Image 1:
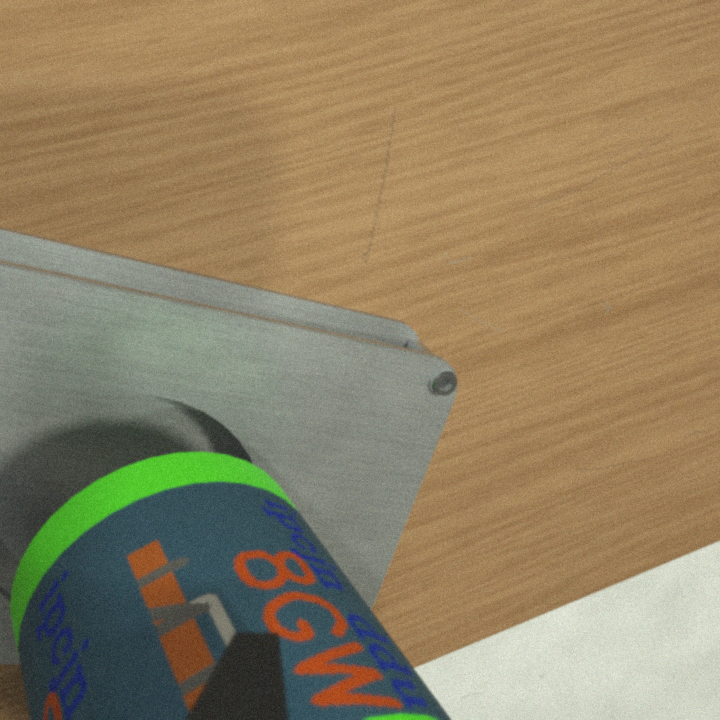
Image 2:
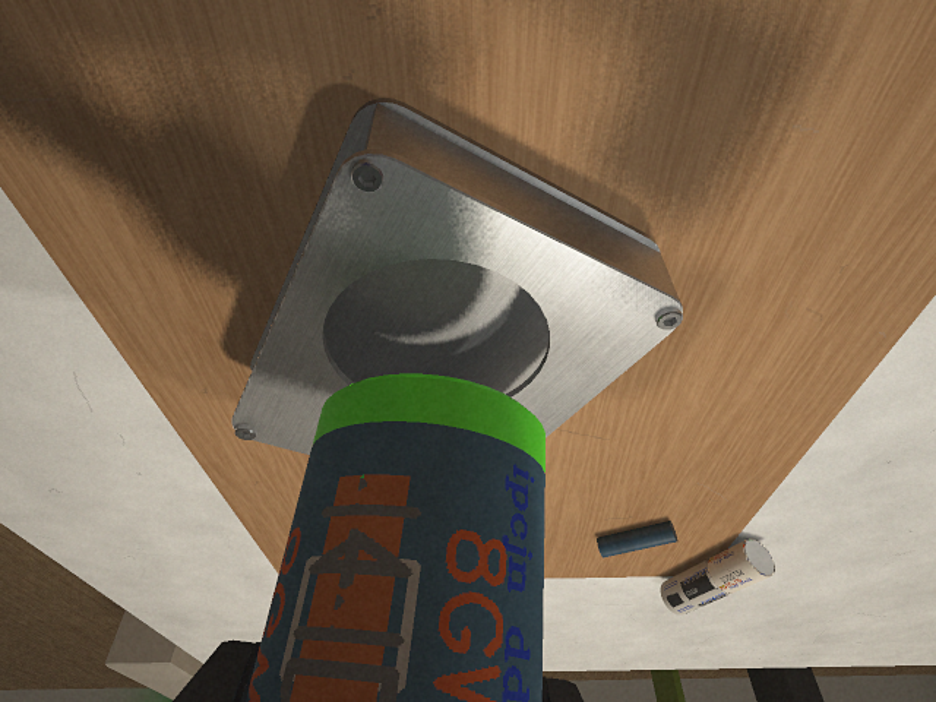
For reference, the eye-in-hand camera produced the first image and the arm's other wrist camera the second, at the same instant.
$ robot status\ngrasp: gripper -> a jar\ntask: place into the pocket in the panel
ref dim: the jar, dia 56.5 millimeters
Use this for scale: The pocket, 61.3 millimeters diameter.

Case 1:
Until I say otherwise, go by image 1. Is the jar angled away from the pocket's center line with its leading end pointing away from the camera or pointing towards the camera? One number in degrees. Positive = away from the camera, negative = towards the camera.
-3.9
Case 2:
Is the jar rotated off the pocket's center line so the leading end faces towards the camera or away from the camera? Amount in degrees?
towards, 3.9°
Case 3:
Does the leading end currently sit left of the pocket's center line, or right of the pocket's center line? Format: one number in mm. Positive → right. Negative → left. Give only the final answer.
7
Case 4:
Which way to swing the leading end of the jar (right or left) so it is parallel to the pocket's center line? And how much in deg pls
right, 10.7°
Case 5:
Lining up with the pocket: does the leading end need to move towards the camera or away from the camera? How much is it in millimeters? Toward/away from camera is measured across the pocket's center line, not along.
away, 1 mm
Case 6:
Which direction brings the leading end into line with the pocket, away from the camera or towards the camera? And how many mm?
away, 1 mm
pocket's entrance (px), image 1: [124, 519]
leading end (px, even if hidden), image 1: [162, 568]
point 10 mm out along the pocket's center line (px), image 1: [126, 546]
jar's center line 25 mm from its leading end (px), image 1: [203, 658]
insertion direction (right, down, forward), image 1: [-0.31, -0.39, 0.87]
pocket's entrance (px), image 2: [437, 348]
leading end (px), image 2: [434, 425]
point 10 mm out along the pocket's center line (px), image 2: [436, 377]
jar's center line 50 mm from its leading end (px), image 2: [404, 646]
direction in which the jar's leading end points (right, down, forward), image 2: [0.09, -0.84, 0.54]
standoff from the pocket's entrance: 21 mm
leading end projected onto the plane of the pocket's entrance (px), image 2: [436, 365]
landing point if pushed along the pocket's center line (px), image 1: [154, 511]
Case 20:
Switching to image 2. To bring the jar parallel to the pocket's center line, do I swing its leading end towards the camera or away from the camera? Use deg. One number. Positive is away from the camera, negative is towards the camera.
10.1
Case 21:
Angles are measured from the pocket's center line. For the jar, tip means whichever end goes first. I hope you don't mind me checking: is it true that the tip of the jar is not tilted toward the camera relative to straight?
No
